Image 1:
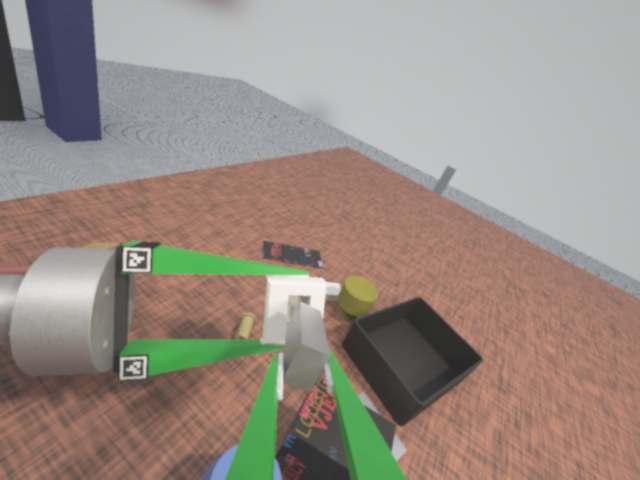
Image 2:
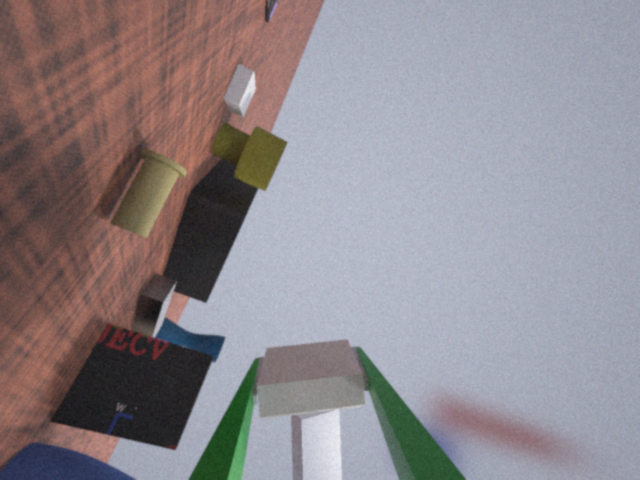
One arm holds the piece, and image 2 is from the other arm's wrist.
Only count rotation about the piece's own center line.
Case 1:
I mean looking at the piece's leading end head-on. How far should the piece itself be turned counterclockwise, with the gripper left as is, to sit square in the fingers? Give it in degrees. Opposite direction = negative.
-31
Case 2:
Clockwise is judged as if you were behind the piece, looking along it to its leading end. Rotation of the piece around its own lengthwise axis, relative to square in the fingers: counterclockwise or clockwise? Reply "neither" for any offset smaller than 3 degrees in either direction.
Clockwise
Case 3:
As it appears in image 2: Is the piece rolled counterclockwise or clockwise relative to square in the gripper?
Counterclockwise
